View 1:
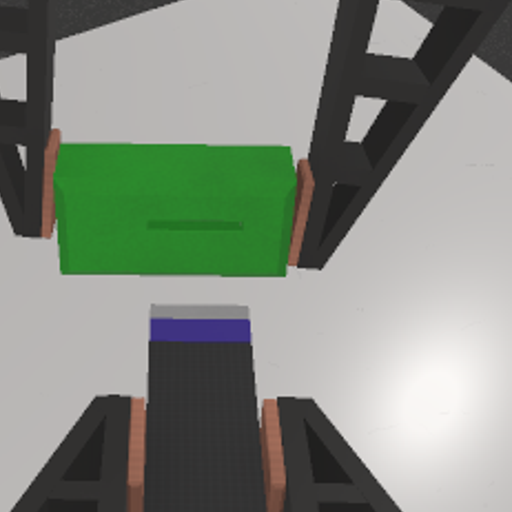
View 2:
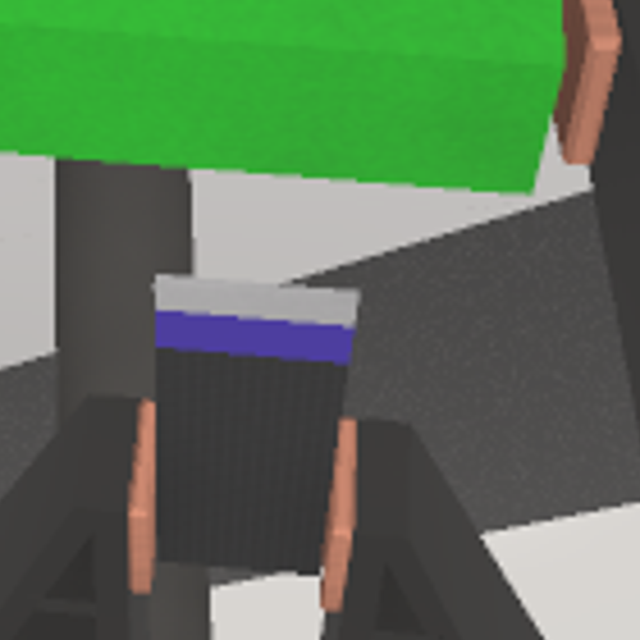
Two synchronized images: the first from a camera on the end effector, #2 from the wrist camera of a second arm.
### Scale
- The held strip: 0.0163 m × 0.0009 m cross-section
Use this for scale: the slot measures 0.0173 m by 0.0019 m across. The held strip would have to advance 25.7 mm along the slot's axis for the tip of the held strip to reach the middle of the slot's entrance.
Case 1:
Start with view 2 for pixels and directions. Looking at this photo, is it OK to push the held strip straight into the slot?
Yes. It's lined up and straight, so slide it straight in.
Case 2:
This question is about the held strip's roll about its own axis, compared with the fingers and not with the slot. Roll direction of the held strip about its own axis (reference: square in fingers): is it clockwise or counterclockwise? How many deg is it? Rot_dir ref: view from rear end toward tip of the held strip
0°
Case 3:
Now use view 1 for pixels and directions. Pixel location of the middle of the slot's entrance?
[195, 226]
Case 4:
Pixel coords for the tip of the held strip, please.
[199, 307]
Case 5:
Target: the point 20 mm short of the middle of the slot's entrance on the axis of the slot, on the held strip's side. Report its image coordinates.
[196, 287]
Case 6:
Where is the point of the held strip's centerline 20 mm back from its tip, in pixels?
[201, 383]
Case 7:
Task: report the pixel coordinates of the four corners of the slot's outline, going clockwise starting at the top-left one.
[148, 221], [242, 222], [241, 231], [148, 230]
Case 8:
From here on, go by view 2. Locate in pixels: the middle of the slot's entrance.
[263, 93]
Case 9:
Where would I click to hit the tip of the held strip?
[256, 287]
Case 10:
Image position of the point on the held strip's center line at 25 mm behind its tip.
[246, 434]
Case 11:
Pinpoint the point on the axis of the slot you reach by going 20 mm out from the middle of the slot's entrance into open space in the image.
[253, 248]
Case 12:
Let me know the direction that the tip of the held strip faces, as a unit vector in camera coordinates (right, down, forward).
[-0.01, -0.64, -0.77]
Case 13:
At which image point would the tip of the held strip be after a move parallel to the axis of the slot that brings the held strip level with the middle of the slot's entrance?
[268, 93]
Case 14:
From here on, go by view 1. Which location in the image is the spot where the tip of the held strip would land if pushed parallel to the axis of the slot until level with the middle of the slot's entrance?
[197, 226]
